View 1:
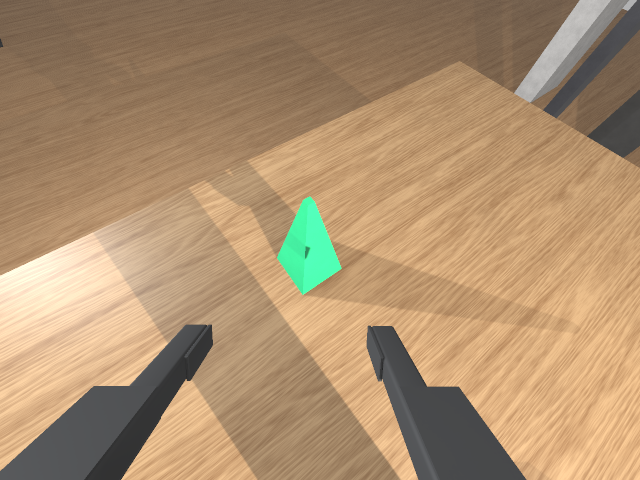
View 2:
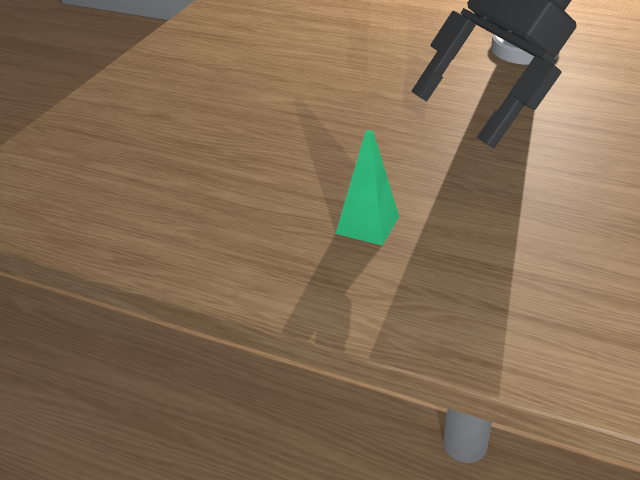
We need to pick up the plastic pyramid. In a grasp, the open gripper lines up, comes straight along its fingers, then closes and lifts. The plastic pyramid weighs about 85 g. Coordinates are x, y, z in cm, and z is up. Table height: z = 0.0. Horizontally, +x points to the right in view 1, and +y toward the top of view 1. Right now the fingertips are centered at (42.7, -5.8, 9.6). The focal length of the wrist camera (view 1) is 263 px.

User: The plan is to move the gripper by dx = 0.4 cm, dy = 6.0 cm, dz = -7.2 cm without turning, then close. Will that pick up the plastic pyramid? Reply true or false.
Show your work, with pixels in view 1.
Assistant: Open fingertips: (256, 277) and (350, 278)
Their height above the table: 2.5 cm
Way in: clear.
The fingers overlap it by 0.6 cm from their tips.
They meet a corner or a slope.
That's too steep for friction to hold.
Answer: false
